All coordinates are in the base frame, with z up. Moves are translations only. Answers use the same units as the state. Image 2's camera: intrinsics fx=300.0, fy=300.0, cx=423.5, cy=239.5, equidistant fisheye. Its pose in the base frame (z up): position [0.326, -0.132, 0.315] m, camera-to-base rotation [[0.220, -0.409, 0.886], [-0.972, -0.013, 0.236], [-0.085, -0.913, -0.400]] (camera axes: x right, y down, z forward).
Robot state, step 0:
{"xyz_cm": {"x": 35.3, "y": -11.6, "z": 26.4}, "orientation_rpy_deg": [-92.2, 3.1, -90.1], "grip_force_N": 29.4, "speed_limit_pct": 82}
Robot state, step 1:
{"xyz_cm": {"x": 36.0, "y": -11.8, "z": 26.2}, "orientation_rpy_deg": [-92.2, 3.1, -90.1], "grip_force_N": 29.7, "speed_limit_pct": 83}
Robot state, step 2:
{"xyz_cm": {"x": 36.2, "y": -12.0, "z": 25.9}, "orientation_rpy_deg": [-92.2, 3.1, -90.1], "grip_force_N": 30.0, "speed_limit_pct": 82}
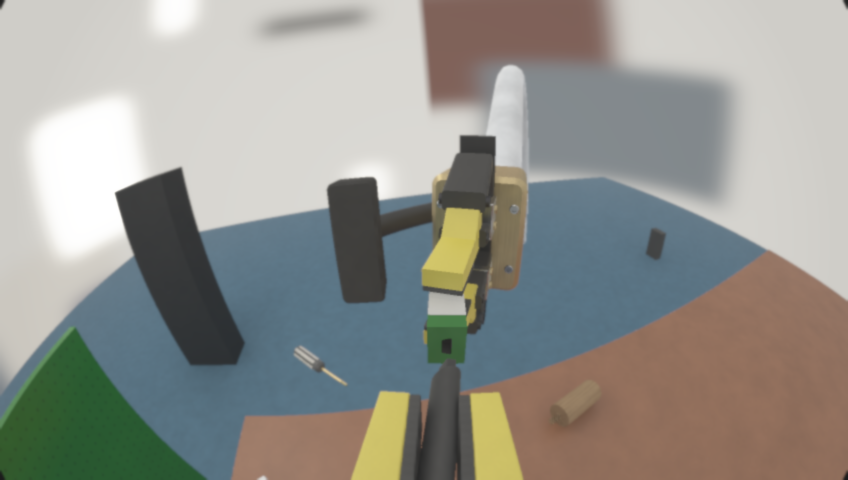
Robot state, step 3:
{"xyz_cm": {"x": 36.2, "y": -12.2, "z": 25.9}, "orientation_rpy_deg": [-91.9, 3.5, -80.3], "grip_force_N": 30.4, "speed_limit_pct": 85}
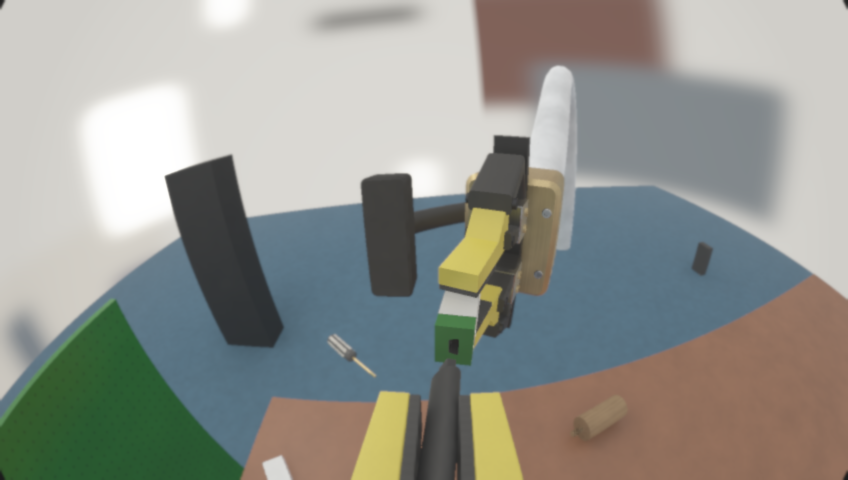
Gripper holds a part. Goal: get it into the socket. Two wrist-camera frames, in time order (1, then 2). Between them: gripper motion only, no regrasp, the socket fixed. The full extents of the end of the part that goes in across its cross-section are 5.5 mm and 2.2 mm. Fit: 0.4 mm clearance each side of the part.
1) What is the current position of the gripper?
{"x": 36.2, "y": -12.2, "z": 25.9}

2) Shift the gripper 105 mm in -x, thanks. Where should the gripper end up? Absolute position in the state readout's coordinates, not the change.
{"x": 25.7, "y": -12.2, "z": 25.9}

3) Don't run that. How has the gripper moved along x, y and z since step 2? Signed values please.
{"x": 0.0, "y": -0.2, "z": 0.0}
